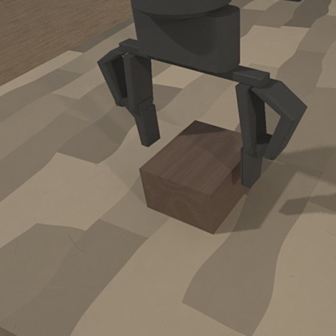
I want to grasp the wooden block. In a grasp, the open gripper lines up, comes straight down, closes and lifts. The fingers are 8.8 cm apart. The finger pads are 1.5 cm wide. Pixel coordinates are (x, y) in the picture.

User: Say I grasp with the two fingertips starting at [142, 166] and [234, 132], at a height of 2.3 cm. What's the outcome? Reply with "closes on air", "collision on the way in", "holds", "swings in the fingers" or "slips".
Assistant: slips
